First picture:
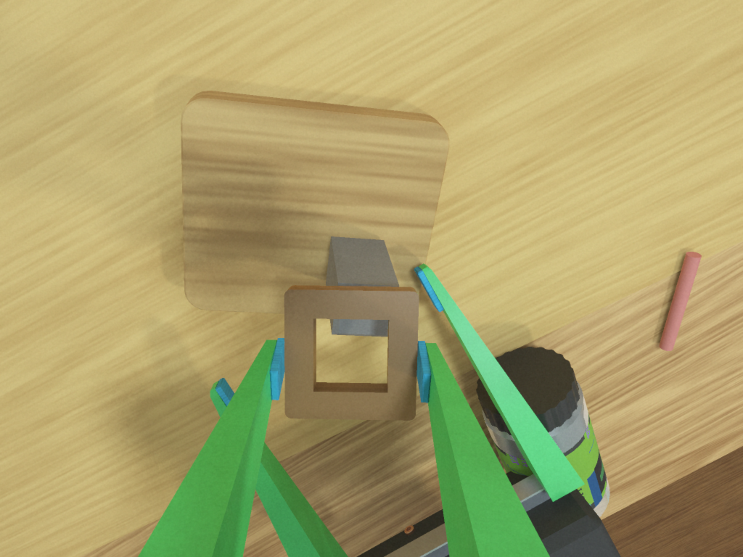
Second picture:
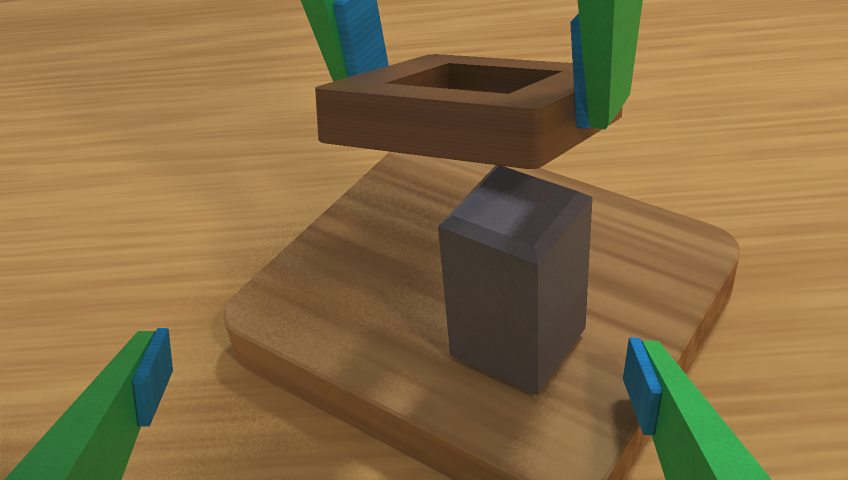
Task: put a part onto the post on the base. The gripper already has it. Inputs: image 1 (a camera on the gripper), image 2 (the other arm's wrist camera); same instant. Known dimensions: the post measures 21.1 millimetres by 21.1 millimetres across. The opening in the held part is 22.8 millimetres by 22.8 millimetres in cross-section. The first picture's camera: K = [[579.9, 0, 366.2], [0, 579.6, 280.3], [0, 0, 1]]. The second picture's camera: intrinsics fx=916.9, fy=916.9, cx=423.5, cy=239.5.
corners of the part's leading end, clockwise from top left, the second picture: (313,142), (431,98), (625,116), (537,171)
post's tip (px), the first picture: (365,313)
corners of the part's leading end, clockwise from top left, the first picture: (288,284), (416,286), (413,410), (289,407)
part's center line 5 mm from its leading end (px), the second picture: (475,100)

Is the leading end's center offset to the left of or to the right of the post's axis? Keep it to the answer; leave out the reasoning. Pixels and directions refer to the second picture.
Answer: left
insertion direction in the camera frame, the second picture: [0.08, 0.74, 0.67]
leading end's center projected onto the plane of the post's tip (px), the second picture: (479,201)
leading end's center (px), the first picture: (351,348)
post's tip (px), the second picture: (515,203)
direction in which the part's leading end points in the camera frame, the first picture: [0.01, -0.14, 0.99]
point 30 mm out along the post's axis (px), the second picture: (512,62)
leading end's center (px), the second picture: (475,129)

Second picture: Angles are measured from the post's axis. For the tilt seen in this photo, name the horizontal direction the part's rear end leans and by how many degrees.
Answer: Right, 2°

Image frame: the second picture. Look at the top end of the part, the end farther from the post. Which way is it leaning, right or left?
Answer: Right

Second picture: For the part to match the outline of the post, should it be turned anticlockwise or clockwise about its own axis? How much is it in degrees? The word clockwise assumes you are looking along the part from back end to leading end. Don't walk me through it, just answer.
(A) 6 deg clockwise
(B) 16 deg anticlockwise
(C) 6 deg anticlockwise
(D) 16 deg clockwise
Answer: A
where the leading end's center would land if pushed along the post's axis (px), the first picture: (347,319)
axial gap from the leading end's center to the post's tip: 16.6 mm

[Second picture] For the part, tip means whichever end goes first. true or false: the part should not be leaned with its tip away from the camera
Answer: false

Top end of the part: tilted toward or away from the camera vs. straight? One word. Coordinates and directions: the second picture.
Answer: away

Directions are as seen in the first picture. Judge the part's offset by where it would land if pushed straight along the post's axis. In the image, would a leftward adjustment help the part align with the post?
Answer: No

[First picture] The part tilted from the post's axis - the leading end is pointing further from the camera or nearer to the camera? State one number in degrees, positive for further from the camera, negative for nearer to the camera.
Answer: +22

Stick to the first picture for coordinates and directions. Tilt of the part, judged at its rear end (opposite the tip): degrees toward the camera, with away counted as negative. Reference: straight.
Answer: 22°
